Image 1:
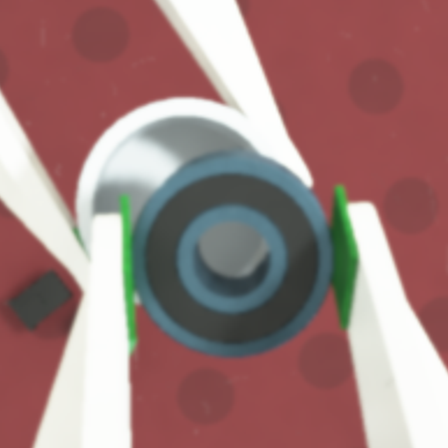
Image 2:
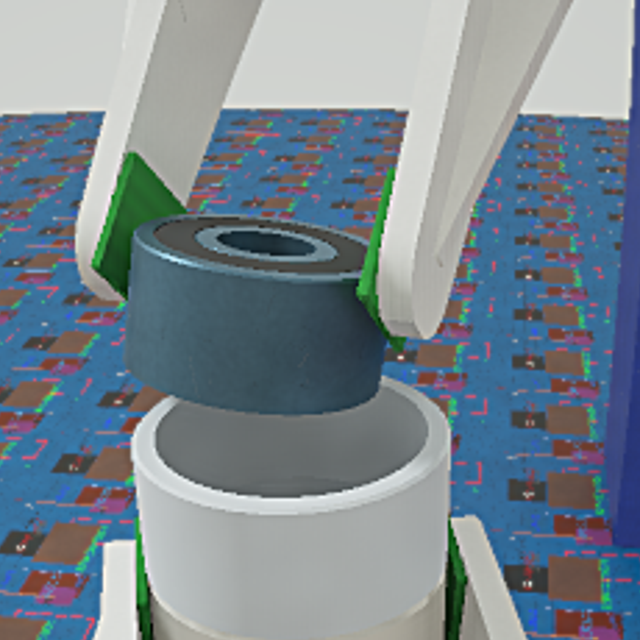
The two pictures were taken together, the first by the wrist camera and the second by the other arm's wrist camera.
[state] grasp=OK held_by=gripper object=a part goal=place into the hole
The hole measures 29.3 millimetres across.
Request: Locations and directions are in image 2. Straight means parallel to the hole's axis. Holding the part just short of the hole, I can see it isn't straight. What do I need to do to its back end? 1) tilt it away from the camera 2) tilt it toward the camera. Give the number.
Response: 2
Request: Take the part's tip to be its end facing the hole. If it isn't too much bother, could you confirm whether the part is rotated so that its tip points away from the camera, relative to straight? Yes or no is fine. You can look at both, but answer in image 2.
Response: No
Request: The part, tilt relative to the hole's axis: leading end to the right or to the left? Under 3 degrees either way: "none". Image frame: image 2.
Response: Left
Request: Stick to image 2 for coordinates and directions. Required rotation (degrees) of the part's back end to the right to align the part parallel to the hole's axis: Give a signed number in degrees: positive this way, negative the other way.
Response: -10
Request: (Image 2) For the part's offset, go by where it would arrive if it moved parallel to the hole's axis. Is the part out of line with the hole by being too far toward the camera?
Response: No
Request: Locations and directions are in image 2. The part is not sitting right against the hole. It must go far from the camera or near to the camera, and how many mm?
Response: Near to the camera, by 8.4 mm.
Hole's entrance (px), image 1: [185, 206]
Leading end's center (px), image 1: [234, 242]
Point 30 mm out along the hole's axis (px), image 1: [192, 201]
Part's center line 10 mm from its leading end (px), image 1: [232, 254]
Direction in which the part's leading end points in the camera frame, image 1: [0.09, -0.15, 0.98]
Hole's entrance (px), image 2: [290, 428]
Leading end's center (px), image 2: [251, 367]
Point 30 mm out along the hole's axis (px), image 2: [278, 153]
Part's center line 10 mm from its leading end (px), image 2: [262, 280]
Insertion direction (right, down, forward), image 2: [0.05, 0.85, 0.52]
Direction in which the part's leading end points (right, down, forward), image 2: [-0.11, 0.89, 0.44]
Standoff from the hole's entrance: 3.6 mm
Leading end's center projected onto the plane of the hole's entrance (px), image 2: [253, 396]
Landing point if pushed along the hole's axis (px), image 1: [232, 242]
